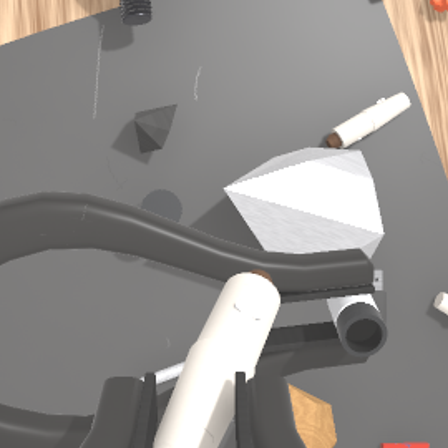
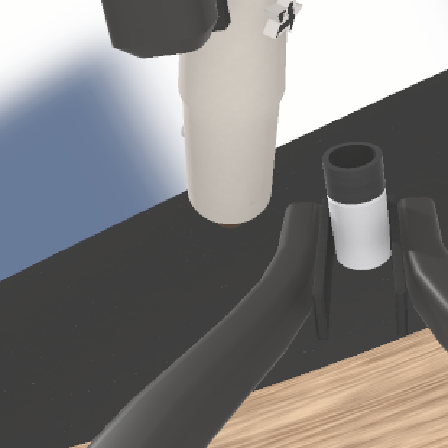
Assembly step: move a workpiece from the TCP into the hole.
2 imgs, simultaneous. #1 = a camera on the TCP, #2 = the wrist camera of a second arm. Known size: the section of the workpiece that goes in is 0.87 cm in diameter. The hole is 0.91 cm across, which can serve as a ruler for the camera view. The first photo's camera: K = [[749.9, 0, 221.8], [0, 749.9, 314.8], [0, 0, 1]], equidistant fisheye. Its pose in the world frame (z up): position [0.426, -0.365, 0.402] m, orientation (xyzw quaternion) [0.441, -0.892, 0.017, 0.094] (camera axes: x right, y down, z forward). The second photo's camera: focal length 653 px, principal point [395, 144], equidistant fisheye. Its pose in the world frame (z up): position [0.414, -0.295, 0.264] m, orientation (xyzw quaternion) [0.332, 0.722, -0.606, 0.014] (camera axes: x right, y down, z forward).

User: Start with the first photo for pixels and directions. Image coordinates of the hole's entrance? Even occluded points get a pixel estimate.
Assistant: [364, 335]

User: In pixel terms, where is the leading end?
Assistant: [259, 279]

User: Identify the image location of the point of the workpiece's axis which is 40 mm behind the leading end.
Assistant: [201, 407]

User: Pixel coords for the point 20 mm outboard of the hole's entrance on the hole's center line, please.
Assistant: [380, 376]

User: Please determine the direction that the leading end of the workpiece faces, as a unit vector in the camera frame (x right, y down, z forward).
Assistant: [0.31, -0.63, 0.72]

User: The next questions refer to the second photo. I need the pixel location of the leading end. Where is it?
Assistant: [229, 213]

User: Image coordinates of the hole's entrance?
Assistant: [351, 155]

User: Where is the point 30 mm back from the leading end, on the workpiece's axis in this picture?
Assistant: [232, 71]

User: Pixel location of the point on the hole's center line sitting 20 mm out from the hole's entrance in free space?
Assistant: [340, 57]

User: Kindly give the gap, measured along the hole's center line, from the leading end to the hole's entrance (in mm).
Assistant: 5.2 mm

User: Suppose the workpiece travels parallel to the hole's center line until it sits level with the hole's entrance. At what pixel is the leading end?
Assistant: [236, 240]

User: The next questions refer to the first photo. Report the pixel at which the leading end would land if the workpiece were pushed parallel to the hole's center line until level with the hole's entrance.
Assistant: [258, 270]

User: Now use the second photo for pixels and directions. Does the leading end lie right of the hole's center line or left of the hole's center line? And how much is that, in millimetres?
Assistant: Left, 22.6 mm

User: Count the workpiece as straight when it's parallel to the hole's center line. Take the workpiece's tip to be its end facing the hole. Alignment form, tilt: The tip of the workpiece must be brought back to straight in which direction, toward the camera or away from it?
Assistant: The tip must be brought back 22° toward the camera.

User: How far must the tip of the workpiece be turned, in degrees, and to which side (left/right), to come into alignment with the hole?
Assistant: 11 degrees, right

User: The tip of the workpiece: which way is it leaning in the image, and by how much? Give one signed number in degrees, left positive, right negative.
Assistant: 11°

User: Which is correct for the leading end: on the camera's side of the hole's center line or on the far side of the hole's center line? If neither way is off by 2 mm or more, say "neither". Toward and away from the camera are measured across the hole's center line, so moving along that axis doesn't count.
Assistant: Camera's side

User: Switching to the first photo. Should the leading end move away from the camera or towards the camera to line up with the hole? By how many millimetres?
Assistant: Away, 24.2 mm

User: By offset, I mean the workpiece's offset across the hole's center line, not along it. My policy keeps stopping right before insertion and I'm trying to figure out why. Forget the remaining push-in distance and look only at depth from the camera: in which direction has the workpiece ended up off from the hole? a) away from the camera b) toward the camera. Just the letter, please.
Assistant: b
